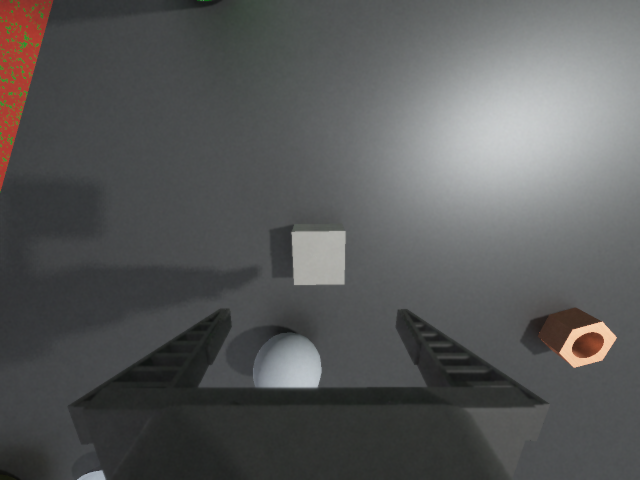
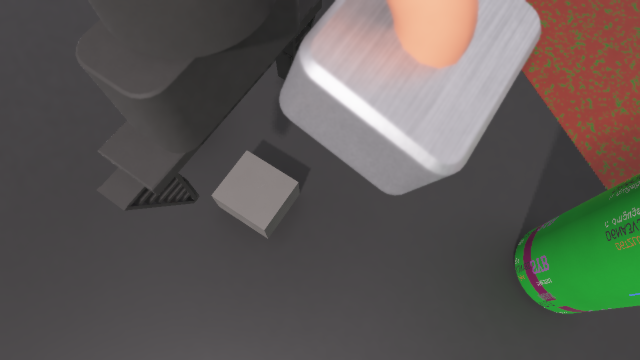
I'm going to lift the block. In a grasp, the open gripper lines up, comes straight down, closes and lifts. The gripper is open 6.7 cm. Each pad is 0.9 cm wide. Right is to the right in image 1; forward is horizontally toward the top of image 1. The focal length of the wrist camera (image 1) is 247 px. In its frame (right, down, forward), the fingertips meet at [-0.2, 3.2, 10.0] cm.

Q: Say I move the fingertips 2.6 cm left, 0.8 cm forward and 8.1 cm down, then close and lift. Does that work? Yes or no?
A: No
